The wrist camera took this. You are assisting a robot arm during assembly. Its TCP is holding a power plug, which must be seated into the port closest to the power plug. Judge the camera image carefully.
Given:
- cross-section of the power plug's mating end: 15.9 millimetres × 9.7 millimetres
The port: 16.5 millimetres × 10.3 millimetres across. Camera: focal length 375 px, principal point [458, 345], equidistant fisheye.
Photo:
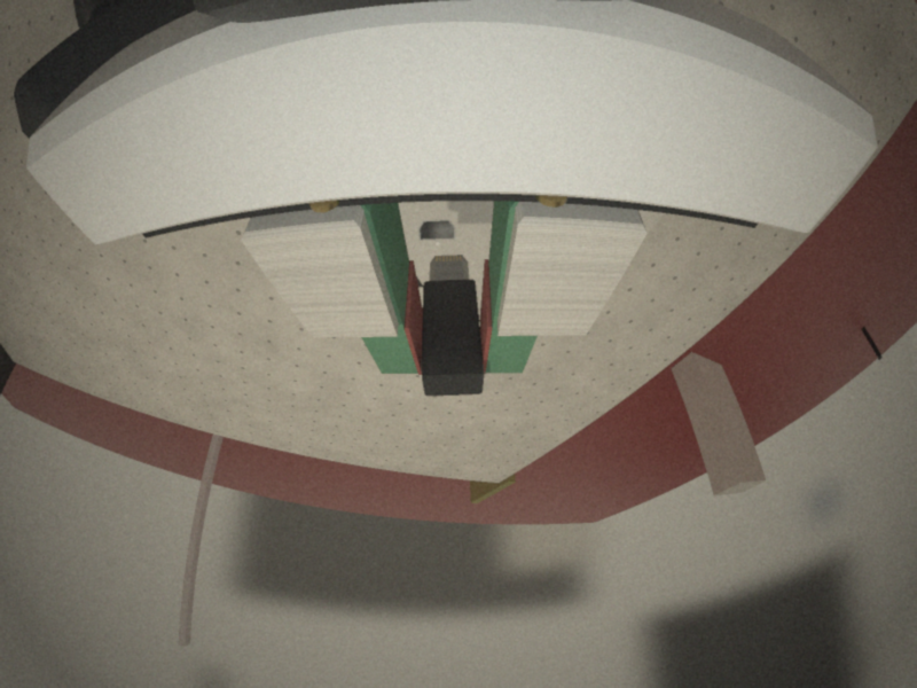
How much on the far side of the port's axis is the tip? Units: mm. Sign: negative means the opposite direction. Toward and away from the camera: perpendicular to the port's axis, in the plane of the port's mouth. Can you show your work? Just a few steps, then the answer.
Tip at [448, 263], port at [436, 230]
Gap along the axis ≈ 29.7 mm
Pushed straight in, it lands at [447, 224]
Its miss has a component of 5.0 px nearer to the camera
Scale that way ≈ 1.72 px/mm
Offset = 5.0 / 1.72 = 2.9 mm
Final answer: -2.9
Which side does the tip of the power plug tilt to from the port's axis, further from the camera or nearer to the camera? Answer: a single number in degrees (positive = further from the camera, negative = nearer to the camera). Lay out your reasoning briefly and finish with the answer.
If it were straight, the power plug would be seen about 39° from end-on
It's seen about 42° from end-on
Its rear end leans 42 - 39 = 3° further from the camera, so its tip points nearer to the camera
Final answer: -3
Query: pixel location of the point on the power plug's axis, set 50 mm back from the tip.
[452, 365]
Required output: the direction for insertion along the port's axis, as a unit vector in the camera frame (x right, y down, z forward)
[-0.03, -0.78, 0.62]
